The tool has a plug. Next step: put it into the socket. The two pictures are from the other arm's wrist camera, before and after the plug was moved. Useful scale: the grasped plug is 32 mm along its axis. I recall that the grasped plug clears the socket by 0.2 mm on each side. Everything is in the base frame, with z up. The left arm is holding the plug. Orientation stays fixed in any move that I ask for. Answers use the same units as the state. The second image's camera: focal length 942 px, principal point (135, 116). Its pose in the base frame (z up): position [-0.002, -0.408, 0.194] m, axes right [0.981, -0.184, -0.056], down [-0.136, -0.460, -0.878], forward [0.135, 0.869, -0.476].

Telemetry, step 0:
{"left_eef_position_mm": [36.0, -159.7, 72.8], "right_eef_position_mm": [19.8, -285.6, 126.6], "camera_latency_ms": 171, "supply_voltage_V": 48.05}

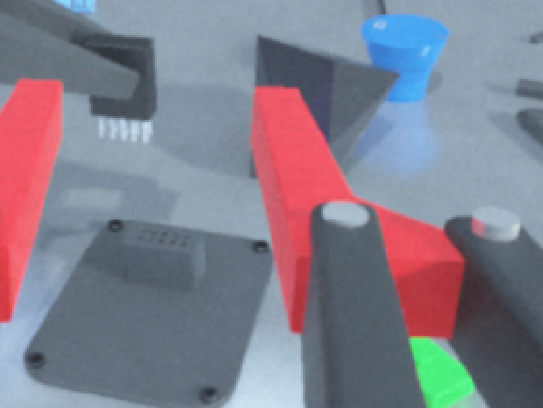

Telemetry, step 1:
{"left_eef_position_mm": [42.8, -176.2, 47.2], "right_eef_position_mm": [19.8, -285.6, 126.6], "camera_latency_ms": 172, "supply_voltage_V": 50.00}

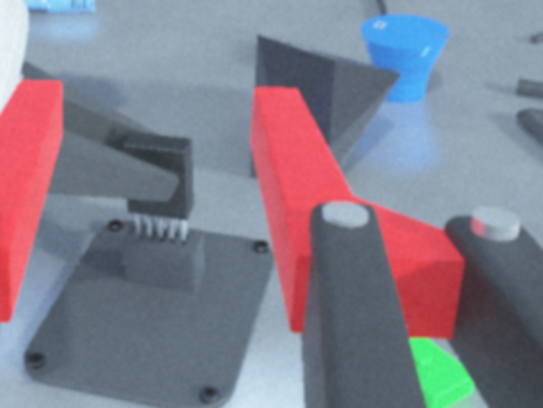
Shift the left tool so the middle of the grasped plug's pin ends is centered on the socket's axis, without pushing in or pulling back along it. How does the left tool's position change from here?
[0.1, -0.2, 0.0]
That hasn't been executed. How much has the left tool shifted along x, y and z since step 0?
[6.8, -16.5, -25.6]
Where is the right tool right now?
[19.8, -285.6, 126.6]
